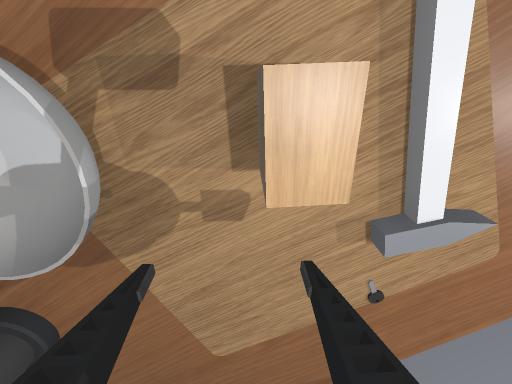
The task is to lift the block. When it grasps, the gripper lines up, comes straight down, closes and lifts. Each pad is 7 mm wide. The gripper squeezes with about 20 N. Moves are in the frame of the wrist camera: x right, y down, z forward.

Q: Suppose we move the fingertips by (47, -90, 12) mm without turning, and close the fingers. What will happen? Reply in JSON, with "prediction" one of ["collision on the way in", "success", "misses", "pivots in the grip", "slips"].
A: {"prediction": "success"}
